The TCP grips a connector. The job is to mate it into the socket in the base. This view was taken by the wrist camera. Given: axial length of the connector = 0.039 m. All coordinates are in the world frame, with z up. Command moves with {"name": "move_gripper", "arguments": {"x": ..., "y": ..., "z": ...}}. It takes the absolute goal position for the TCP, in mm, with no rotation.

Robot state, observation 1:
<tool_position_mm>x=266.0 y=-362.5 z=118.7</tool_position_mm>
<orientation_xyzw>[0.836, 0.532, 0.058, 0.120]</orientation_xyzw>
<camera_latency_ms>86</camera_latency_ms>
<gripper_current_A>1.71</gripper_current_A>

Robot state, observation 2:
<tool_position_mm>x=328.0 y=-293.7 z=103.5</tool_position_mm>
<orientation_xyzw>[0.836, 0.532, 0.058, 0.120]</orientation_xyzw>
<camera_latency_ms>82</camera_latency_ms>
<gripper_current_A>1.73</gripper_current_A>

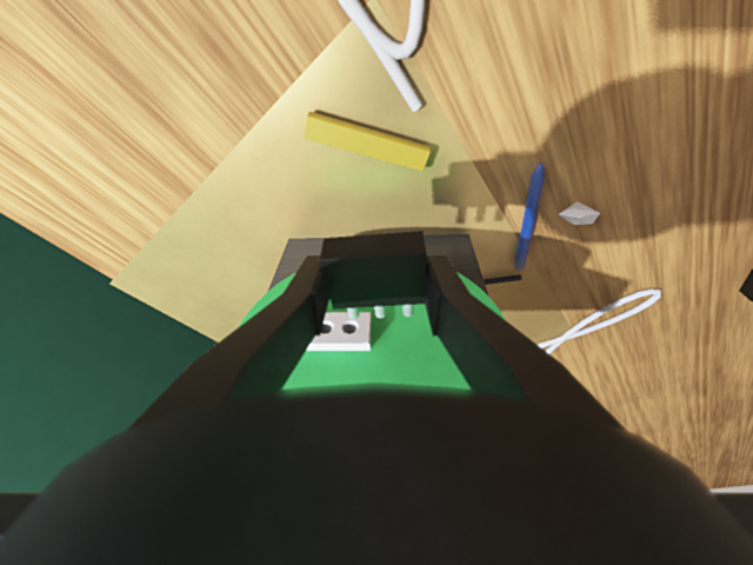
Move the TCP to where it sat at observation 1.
{"name": "move_gripper", "arguments": {"x": 266.0, "y": -362.5, "z": 118.7}}
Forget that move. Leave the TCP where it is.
{"name": "move_gripper", "arguments": {"x": 328.0, "y": -293.7, "z": 103.5}}
